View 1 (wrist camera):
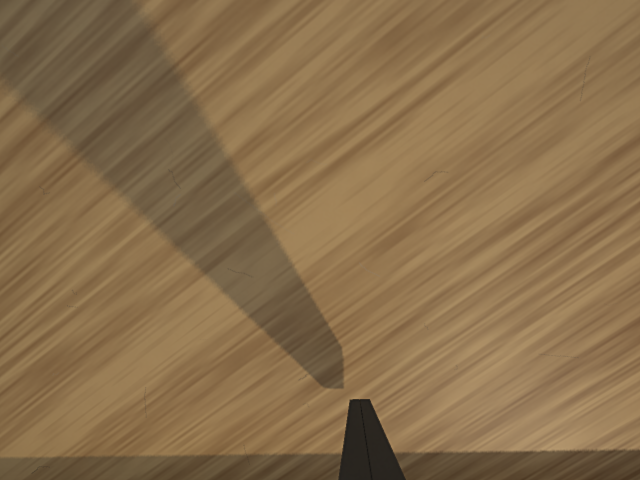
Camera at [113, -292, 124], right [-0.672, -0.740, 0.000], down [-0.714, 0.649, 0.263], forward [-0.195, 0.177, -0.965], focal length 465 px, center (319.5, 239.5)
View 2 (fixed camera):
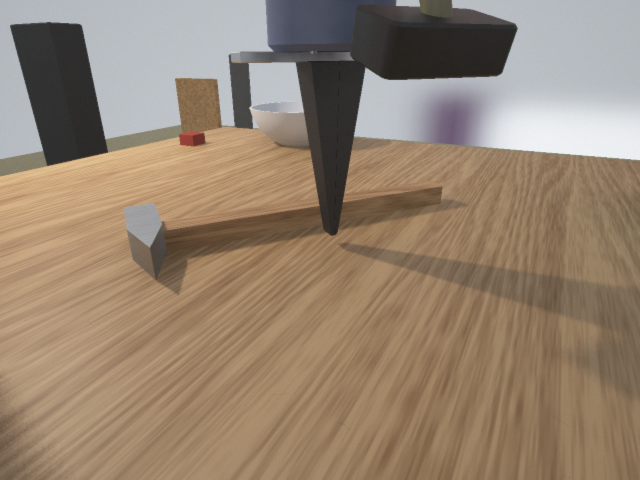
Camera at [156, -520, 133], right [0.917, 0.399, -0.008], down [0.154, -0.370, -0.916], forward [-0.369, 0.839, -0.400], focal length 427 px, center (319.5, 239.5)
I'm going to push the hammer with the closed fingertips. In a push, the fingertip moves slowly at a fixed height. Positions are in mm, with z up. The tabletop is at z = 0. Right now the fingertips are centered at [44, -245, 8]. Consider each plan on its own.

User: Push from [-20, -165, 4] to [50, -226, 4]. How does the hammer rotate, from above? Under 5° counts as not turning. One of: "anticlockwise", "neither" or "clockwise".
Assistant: clockwise

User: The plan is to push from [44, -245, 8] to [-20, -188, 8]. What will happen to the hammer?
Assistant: It slides, and turns counterclockwise by about 25° (seen from above).

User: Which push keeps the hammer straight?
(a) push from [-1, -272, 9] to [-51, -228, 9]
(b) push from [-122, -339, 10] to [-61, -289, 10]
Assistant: (b)
